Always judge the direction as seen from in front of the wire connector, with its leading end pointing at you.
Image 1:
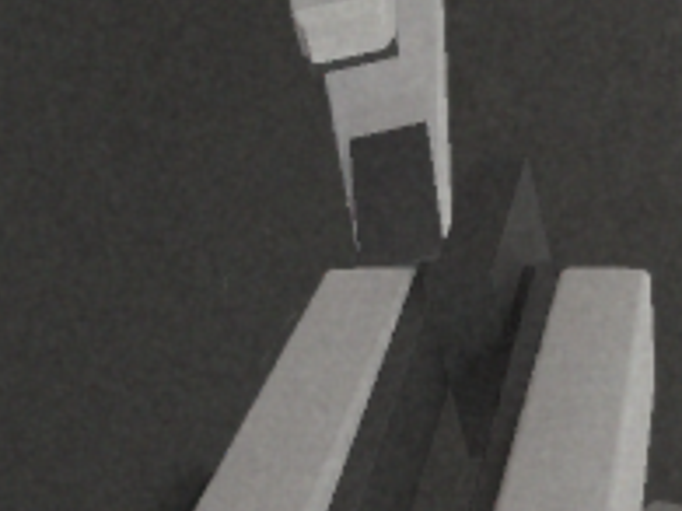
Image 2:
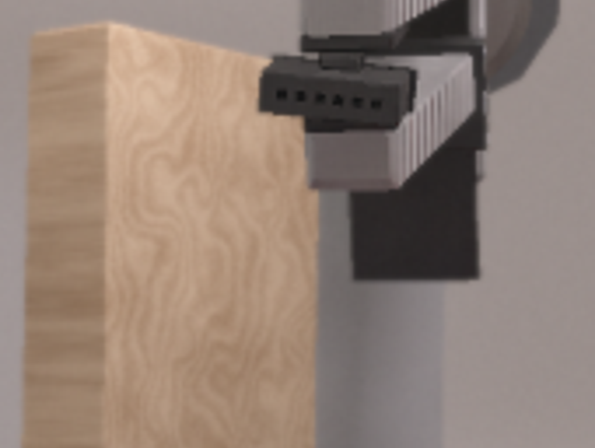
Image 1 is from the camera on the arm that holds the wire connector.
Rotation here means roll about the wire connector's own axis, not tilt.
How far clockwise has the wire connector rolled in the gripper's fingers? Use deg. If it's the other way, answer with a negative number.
7
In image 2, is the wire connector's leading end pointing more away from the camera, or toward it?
Toward
